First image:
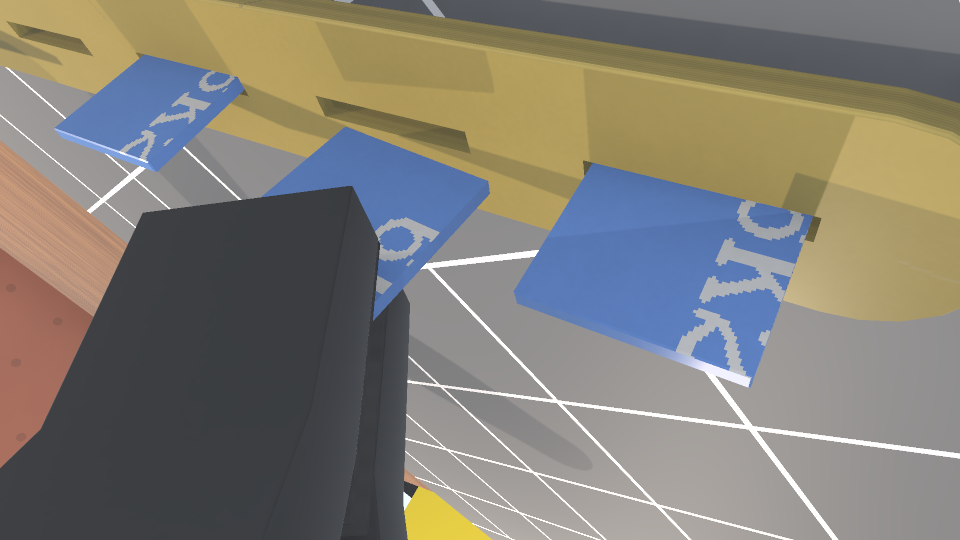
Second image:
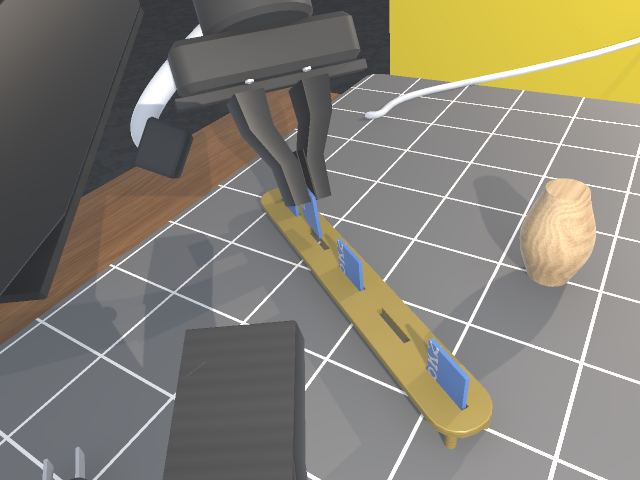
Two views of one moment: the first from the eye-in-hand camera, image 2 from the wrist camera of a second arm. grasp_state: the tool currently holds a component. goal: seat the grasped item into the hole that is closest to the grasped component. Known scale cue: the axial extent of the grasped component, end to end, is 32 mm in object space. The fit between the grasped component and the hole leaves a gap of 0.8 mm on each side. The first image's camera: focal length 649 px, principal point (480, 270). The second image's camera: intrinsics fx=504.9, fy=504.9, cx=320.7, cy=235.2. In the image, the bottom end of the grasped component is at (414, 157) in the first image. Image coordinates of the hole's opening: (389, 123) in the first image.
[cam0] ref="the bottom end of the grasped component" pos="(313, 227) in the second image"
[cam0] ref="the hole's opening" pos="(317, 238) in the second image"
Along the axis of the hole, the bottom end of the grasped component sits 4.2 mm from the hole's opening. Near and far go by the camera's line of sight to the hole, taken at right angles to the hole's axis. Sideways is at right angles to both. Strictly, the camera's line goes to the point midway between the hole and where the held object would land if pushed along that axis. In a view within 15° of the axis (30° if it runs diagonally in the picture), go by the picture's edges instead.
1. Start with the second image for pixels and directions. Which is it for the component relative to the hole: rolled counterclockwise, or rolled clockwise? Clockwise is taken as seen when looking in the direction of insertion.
clockwise
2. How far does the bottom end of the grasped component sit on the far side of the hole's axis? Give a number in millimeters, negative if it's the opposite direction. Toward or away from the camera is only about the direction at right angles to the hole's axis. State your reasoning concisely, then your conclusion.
The second image: leading end at (313, 227), hole at (317, 238)
The first image: leading end at (414, 157), hole at (389, 123)
Let g be the gap along the axis, d the offset away from the second image's camera, and s the offset to the right in the second image
s ≈ -2.2 mm
In the second image it looks 7.4 mm out along the axis: 0.8 g + 0.6 d = 7.4
In the first image it looks 5.2 mm across the axis (right is positive): 0.92 d + 0.4 s = 5.2
Solving: g = 4.3 mm, d = 6.6 mm
Final answer: 6.6
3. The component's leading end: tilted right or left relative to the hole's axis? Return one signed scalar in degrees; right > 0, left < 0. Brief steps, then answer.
Leading end at (313, 227)
10 mm back along its center line: (310, 215)
If it were straight, that would be at (311, 213)
The difference has a component of 0.8 px left
At about 1.64 px/mm, that's 0.8 / 1.64 = 0.5 mm
Its rear end leans asin(0.5 / 10) = 3° that way, so its leading end points right
Final answer: 3
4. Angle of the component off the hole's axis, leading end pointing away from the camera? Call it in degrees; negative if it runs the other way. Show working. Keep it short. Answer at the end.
If it were straight, the component would be seen about 54° from end-on
It's seen about 49° from end-on
Its rear end leans 54 - 49 = 5° toward the camera, so its leading end points away from the camera
Final answer: 5
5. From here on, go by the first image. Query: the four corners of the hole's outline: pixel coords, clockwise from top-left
(315, 95), (464, 131), (470, 153), (325, 116)
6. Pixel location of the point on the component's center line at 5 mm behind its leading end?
(390, 180)
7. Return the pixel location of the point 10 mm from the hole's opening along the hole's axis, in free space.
(347, 172)
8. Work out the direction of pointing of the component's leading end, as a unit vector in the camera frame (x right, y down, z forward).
[0.57, -0.67, 0.48]
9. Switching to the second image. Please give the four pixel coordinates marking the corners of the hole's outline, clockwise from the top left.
(306, 229), (311, 227), (330, 248), (324, 250)
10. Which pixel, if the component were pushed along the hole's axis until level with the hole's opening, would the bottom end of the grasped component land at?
(313, 232)
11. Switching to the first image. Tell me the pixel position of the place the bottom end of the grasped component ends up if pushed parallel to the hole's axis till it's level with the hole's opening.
(431, 136)
